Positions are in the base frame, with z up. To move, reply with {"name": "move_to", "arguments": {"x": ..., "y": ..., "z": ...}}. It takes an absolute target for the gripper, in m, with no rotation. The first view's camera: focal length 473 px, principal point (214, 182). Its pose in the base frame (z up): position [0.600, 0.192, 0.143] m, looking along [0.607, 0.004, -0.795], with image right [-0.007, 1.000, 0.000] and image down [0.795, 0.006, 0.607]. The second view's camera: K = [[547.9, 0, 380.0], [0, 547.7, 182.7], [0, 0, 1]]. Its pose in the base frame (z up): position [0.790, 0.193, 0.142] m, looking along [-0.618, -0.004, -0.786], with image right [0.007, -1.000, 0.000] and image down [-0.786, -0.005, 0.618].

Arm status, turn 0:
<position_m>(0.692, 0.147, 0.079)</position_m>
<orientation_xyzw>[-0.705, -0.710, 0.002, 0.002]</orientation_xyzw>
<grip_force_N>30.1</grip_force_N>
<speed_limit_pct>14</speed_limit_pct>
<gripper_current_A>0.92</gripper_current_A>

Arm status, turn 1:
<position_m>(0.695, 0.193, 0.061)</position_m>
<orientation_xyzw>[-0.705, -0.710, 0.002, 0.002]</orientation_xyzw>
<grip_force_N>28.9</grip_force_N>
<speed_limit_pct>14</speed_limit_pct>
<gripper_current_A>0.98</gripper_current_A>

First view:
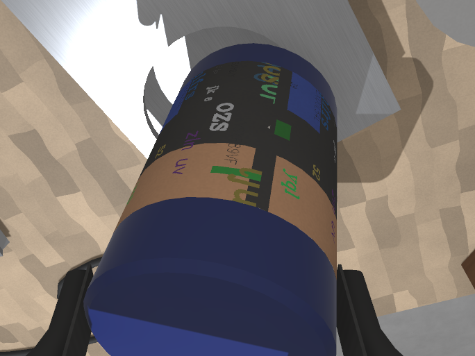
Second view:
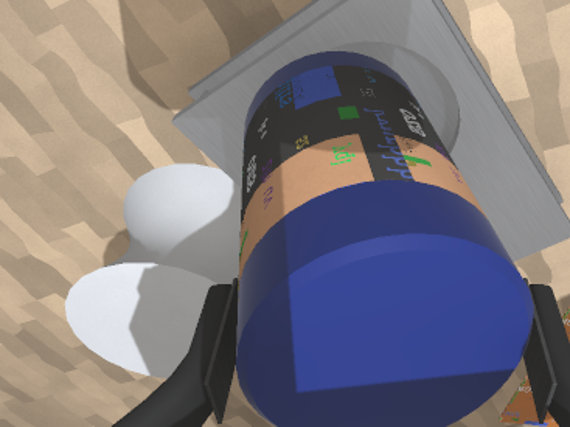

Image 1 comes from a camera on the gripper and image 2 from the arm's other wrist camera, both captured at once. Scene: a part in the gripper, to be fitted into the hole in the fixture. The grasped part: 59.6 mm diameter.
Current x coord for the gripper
0.695

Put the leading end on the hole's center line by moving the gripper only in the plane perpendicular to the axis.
{"name": "move_to", "arguments": {"x": 0.695, "y": 0.181, "z": 0.061}}

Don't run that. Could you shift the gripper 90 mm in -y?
{"name": "move_to", "arguments": {"x": 0.695, "y": 0.103, "z": 0.061}}
